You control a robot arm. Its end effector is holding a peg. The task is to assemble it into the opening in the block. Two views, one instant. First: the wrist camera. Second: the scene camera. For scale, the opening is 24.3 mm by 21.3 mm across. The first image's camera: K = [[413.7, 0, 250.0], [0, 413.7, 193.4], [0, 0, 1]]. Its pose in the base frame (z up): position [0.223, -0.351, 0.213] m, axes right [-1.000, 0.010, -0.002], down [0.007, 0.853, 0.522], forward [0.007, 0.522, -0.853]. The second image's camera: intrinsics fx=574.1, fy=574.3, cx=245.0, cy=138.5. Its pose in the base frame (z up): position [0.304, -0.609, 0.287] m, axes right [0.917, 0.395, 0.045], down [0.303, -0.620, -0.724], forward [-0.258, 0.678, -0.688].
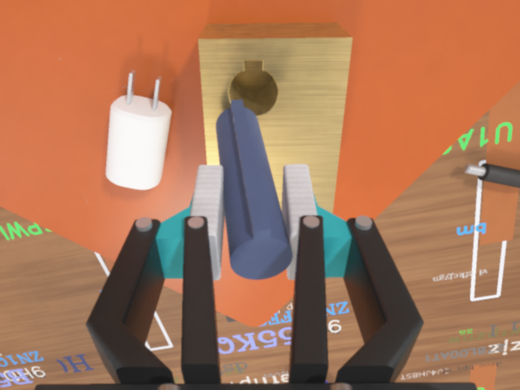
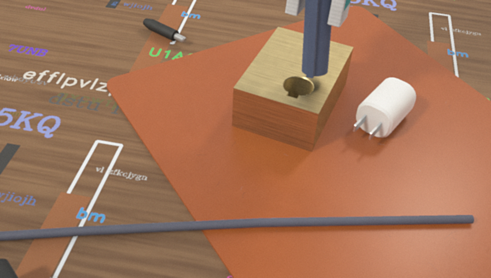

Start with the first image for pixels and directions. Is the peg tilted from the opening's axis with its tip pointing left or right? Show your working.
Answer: Tip at (237, 125)
50 mm back along its center line: (250, 201)
If it were straight, that would be at (232, 183)
The difference has a component of 18.8 px right
At about 2.97 px/mm, that's 18.8 / 2.97 = 6.3 mm
Its back end leans asin(6.3 / 50) = 7° that way, so its tip points left
So: left
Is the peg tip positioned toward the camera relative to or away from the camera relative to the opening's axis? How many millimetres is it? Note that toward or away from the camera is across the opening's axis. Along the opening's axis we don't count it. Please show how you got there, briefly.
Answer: The first image: tip at (237, 125), opening at (253, 93)
The second image: tip at (314, 70), opening at (298, 85)
Let g be the gap along the axis, d the offset away from the first image's camera, and s the offset to the right in the first image
s ≈ -6.6 mm
In the first image it looks 13.6 mm out along the axis: 0.31 g + 0.95 d + 0.06 s = 13.6
In the second image it looks 12.1 mm out along the axis: 0.79 g + 0.58 d + 0.18 s = 12.1
Solving: g = 7.9 mm, d = 12.2 mm
So: away, 12.2 mm
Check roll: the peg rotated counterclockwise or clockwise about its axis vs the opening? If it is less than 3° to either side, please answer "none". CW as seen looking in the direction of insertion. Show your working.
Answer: Across its tip, its midline runs from (215, 127) to (258, 124)
Matched to the opening, that would run from (215, 127) to (258, 124)
So it's rolled about 0°
So: none
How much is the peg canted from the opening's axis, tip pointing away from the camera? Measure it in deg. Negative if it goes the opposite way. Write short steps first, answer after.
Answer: If it were straight, the peg would be seen about 22° from end-on
It's seen about 31° from end-on
Its back end leans 31 - 22 = 9° away from the camera, so its tip points toward the camera
So: -9
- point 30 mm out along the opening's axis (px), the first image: (253, 118)
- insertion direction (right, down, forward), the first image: [0.00, -0.52, 0.85]
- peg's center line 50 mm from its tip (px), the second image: (319, 2)
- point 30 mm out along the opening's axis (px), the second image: (303, 50)
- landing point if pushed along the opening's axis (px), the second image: (313, 79)
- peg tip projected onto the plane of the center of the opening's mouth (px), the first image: (237, 119)
